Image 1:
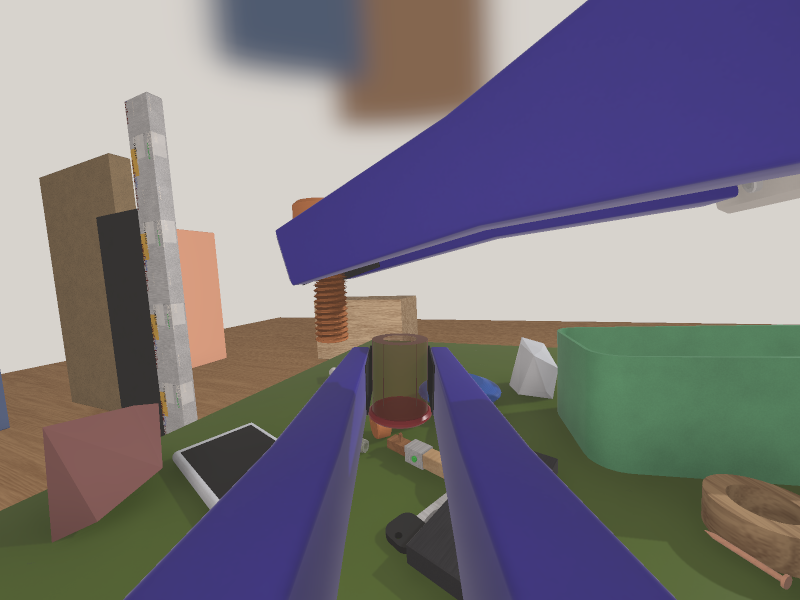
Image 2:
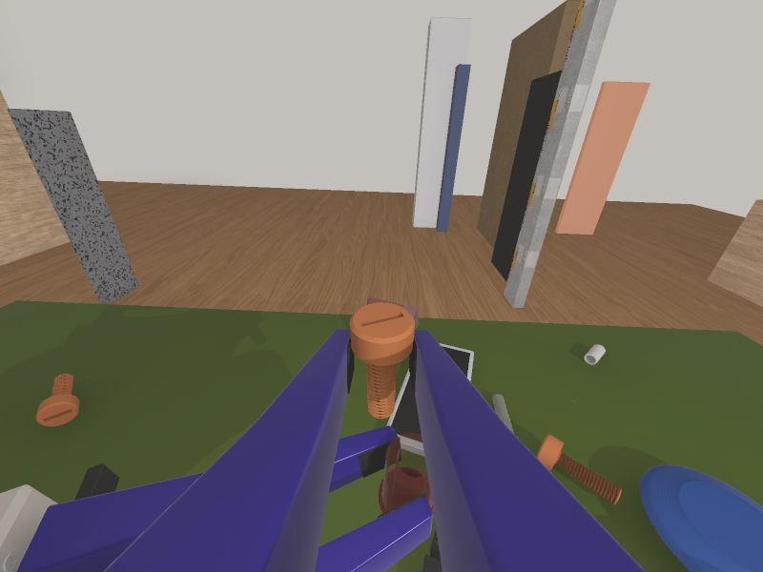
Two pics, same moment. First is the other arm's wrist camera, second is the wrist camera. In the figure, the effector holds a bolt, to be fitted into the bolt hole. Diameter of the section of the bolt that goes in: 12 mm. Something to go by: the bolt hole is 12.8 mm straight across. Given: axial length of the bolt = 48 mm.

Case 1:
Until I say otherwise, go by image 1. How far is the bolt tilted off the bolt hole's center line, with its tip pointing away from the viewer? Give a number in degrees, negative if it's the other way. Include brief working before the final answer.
If it were straight, the bolt would be seen about 78° from end-on
It's seen about 76° from end-on
Its rear end leans 78 - 76 = 2° toward the viewer, so its tip points away from the viewer
Answer: 2
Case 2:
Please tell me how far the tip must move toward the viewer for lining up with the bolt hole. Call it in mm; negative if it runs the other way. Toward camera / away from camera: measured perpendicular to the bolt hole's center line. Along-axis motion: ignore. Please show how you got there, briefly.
Image 1: tip at (332, 339), bolt hole at (400, 338)
Image 2: tip at (381, 407), bolt hole at (414, 459)
Let g be the gap along the axis, d the offset away from image 1's camera, and s the offset to the right in image 1
s ≈ -24.7 mm
In image 1 it looks -0.2 mm out along the axis: 0.98 g + 0.21 d + 0.02 s = -0.2
In image 2 it looks -17.8 mm across the axis (right is positive): 0.72 d + 0.69 s = -17.8
Solving: g = 0.5 mm, d = -1.1 mm
Answer: -1.1
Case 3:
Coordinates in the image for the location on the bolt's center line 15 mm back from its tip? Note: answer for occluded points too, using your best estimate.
(330, 298)
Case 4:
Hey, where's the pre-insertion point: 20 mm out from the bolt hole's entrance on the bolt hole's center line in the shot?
(400, 285)
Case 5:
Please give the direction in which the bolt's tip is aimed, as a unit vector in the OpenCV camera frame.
[0.01, 0.99, 0.13]
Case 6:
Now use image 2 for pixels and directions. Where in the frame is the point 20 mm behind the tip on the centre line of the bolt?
(381, 374)
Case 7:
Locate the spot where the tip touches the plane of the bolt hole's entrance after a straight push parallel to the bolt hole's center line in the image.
(380, 408)
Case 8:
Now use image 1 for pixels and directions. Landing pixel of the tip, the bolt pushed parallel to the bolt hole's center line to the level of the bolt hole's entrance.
(332, 340)
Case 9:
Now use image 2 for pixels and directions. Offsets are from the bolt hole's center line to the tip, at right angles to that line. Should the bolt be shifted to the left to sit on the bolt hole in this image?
No
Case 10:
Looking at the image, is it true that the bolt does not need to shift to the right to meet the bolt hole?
No
